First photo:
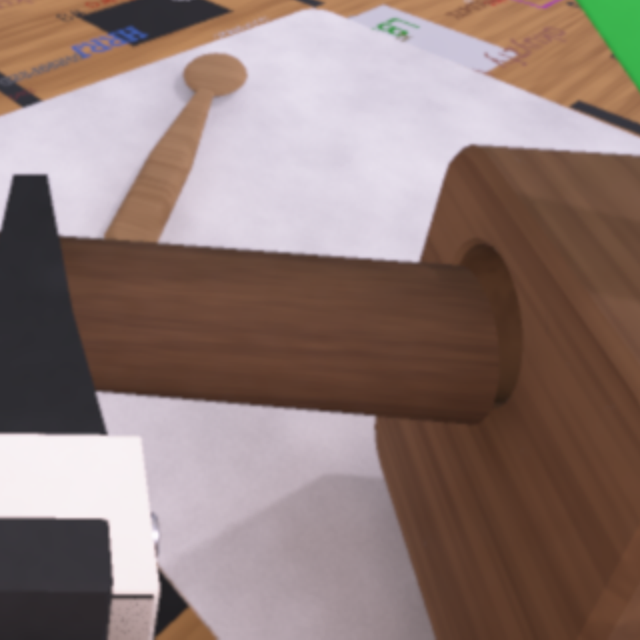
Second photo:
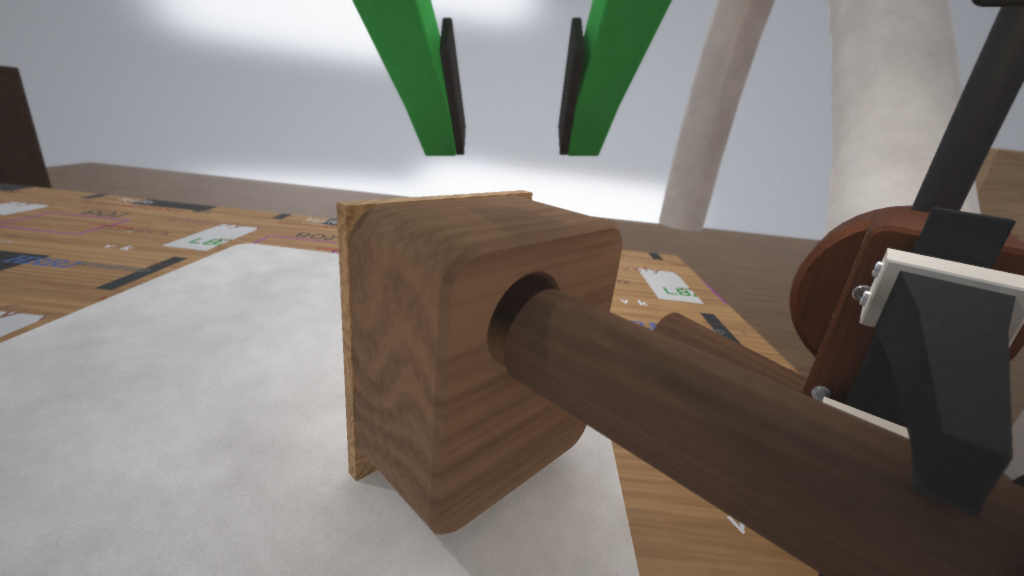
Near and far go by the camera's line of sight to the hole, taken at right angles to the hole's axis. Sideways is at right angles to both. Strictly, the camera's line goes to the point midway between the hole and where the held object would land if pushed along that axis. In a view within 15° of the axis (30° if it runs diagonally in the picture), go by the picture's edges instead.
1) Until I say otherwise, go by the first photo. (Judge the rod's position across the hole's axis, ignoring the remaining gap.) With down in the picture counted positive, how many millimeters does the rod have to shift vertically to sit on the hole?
-4 mm

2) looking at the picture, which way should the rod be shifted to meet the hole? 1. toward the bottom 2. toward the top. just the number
2
